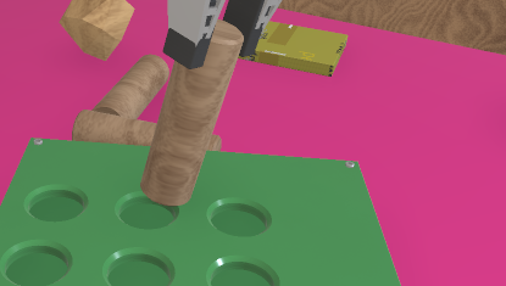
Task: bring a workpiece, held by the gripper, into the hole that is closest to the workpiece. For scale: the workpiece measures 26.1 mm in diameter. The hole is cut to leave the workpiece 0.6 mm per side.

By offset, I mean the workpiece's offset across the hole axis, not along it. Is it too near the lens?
No
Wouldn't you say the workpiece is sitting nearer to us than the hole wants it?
No
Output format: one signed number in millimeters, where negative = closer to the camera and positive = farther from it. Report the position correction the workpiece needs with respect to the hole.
-12.5
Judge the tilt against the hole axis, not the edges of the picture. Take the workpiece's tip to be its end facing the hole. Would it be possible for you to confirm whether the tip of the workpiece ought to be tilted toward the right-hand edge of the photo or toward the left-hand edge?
It ought to be tilted toward the right-hand edge.
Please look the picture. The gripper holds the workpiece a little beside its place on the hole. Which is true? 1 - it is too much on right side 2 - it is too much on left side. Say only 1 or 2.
1
